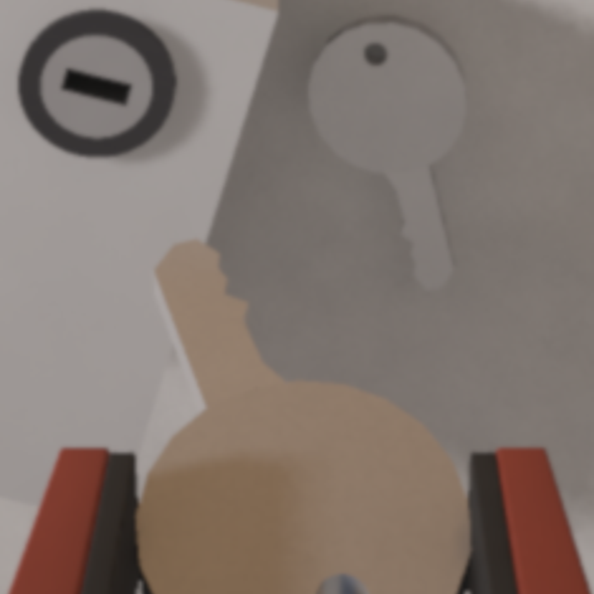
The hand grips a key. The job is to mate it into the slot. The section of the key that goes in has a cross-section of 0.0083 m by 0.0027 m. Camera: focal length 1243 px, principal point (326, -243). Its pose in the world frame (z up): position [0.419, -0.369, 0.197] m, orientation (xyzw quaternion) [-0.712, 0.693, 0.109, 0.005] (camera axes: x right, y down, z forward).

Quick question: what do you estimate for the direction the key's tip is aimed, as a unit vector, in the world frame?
[0.15, 0.52, -0.84]
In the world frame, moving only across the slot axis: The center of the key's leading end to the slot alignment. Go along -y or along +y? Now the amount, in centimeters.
+y, 1.35 cm
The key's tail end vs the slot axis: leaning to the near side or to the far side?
far side
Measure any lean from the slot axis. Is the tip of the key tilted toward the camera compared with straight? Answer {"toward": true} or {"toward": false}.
{"toward": true}
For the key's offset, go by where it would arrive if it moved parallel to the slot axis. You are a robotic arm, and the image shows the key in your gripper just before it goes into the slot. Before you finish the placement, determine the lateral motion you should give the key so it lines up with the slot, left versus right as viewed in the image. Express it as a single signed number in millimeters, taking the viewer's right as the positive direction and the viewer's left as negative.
-13.8 mm
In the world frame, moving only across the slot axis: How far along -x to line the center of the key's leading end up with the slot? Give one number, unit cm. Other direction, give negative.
-0.12
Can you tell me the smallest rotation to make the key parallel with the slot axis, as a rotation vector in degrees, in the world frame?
[-20, 5, 0]
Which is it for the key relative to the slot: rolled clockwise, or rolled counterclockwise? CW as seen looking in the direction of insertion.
counterclockwise
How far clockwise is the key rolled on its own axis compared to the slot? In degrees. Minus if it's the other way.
-17
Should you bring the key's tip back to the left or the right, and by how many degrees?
The right, 20°
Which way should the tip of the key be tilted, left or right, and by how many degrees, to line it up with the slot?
Right, 20 degrees
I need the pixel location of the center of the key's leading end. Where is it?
(185, 252)
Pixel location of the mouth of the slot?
(96, 86)
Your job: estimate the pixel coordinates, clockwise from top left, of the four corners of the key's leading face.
(173, 244), (196, 238), (197, 260), (174, 266)
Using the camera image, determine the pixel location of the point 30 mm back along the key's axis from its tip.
(285, 485)
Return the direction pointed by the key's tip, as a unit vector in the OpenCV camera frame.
[-0.37, -0.29, 0.88]
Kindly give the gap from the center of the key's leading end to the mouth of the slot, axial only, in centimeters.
3.44 cm
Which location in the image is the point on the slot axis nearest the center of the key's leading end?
(50, 243)
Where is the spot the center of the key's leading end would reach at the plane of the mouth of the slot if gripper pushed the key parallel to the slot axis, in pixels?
(203, 94)
